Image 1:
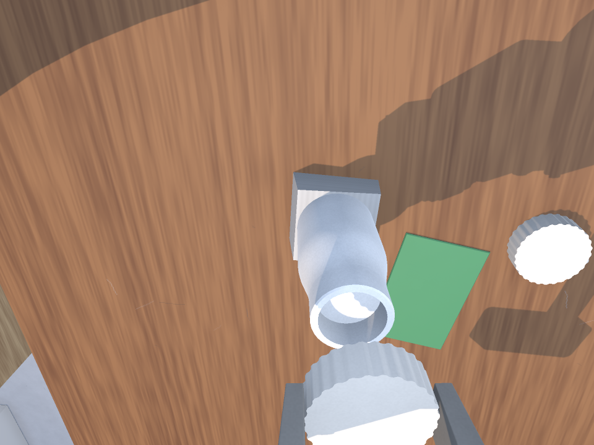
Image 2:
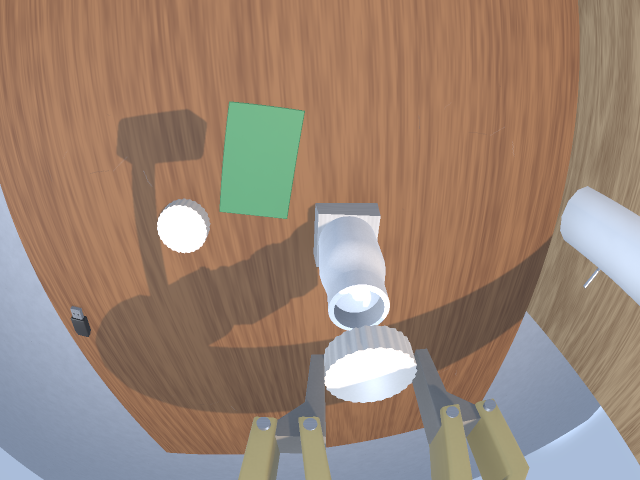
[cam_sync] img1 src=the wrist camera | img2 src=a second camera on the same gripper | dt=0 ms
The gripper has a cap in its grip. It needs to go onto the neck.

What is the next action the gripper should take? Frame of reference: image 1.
It's lined up and straight, so guide it straight on.
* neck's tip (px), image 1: (352, 320)
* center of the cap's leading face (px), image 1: (364, 387)
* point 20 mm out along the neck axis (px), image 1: (360, 361)
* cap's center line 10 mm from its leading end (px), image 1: (370, 416)
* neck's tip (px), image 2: (359, 310)
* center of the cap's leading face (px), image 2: (367, 356)
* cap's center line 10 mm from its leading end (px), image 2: (370, 374)
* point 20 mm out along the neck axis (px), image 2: (364, 338)
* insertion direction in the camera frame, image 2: [-0.01, -0.47, 0.88]
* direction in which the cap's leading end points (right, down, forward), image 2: [-0.01, -0.47, 0.88]
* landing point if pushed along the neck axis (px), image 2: (359, 310)
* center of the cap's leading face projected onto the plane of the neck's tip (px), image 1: (352, 320)
